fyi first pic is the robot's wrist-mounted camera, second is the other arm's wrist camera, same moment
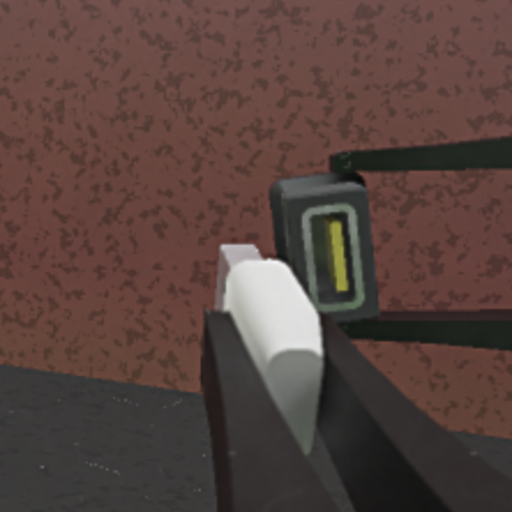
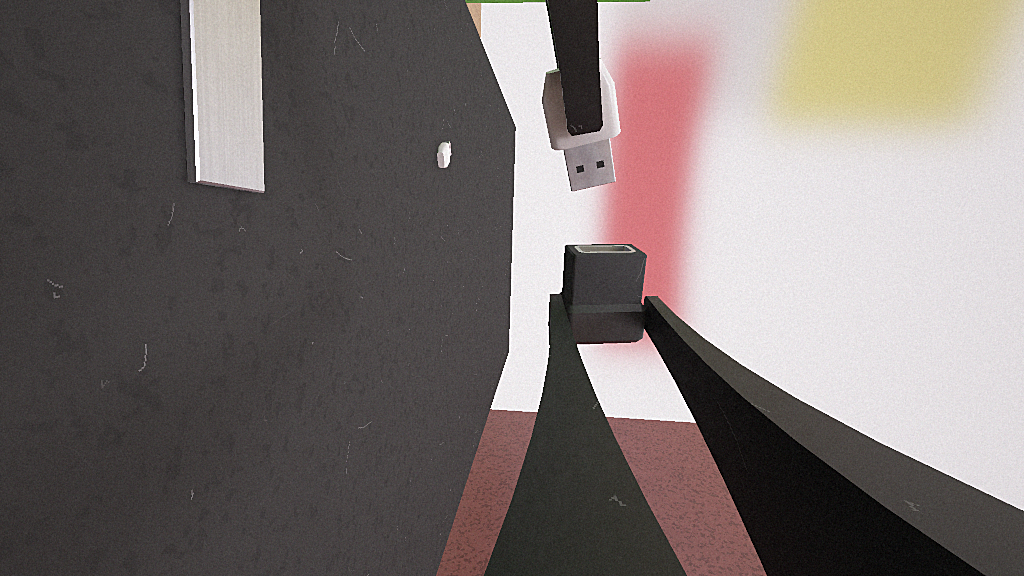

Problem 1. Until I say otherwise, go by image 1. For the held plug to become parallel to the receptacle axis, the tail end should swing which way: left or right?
left
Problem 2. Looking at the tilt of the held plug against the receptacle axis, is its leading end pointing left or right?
left
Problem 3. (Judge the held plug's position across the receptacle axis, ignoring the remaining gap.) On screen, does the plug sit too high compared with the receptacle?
No
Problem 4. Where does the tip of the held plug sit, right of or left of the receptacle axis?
left
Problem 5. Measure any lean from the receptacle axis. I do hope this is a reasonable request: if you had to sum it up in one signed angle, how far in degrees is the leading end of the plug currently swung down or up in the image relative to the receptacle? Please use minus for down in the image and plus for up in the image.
+15°
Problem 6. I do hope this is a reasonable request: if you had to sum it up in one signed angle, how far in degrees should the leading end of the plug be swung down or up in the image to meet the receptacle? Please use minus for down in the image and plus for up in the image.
-15°
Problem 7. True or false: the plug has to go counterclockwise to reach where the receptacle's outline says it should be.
True.
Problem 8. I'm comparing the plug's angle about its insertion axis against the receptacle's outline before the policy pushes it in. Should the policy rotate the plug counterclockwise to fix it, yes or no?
Yes.
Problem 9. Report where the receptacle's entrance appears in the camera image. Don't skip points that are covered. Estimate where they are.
(332, 258)
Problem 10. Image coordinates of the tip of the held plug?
(233, 288)
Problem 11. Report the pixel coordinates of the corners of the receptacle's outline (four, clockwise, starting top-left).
(308, 215), (347, 210), (356, 301), (318, 305)
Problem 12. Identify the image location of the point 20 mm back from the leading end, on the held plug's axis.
(268, 360)
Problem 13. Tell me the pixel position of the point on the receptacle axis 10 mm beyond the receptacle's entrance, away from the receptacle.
(340, 267)
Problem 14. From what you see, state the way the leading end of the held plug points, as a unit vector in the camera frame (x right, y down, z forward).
[-0.04, -0.41, 0.91]
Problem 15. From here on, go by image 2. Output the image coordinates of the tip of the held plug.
(592, 184)
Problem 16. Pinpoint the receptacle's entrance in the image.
(604, 249)
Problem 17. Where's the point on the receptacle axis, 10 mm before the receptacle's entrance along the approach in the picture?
(608, 209)
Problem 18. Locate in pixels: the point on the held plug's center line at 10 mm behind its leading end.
(586, 148)
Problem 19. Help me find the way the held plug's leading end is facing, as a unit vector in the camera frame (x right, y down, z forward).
[0.24, 0.84, 0.49]
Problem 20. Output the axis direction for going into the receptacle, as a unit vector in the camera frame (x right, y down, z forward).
[-0.02, 0.94, 0.33]
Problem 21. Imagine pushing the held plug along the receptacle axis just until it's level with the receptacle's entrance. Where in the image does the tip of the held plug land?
(588, 236)
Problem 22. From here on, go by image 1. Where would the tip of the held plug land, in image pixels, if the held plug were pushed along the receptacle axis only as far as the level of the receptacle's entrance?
(233, 272)
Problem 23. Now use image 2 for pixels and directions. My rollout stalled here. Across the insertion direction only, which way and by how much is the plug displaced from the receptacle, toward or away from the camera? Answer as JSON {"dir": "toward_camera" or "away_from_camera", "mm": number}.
{"dir": "away_from_camera", "mm": 13.0}
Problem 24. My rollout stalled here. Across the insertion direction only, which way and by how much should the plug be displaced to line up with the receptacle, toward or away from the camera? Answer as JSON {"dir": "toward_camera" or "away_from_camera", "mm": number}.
{"dir": "toward_camera", "mm": 13.0}
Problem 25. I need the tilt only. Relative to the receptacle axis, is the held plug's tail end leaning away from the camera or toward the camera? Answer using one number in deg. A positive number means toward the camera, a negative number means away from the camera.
+14
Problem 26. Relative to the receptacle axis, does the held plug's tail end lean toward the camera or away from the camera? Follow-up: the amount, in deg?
14 degrees toward
